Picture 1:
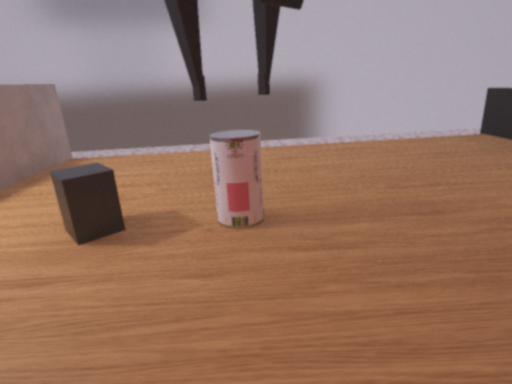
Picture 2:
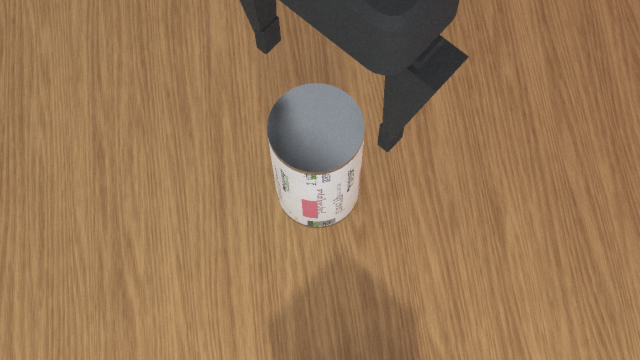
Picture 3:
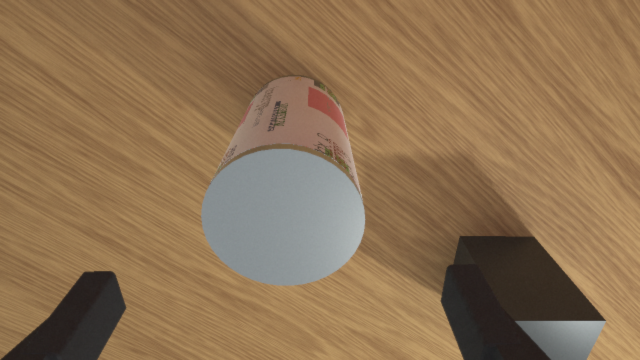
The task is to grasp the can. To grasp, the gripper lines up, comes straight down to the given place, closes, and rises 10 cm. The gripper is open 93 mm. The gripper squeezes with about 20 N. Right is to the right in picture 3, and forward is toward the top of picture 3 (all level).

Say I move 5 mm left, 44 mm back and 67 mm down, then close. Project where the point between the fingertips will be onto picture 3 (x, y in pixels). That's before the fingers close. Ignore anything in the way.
(285, 258)

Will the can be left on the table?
Yes.
